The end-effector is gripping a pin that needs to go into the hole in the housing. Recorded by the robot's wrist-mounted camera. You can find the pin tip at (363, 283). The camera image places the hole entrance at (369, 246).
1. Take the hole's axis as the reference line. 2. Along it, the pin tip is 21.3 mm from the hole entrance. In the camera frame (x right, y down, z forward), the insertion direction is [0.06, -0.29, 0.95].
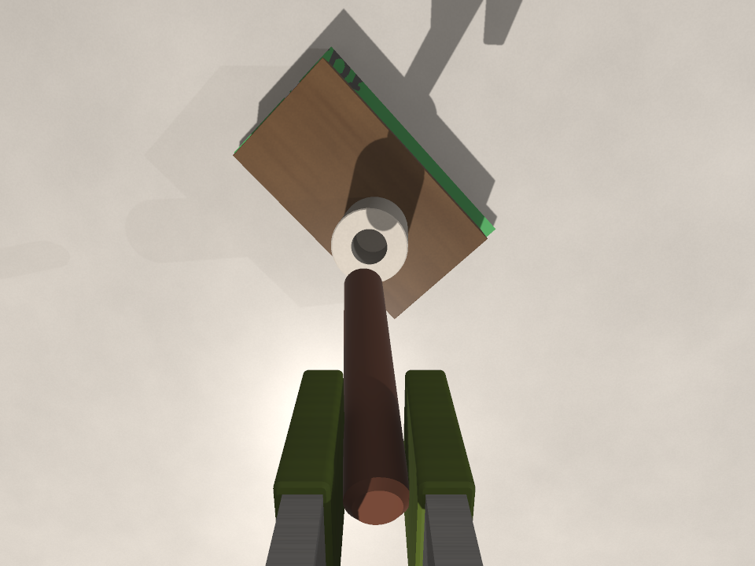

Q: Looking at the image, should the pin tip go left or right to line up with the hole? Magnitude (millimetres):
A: Right, 0.2 mm
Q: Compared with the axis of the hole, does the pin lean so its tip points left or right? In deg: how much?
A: Left, 6°
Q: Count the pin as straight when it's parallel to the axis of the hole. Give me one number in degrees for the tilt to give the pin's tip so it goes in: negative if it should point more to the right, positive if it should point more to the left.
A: -6°
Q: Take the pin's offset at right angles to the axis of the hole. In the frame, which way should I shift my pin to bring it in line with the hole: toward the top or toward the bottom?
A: top
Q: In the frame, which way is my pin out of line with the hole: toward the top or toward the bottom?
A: bottom
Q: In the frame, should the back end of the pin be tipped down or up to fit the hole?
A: up
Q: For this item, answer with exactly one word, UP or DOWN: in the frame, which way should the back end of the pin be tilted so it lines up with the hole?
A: UP
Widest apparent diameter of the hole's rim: 36 px
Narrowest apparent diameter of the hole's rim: 35 px
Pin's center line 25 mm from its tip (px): (366, 334)
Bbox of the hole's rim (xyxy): [351, 229, 387, 264]
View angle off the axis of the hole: 13°
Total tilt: 14°
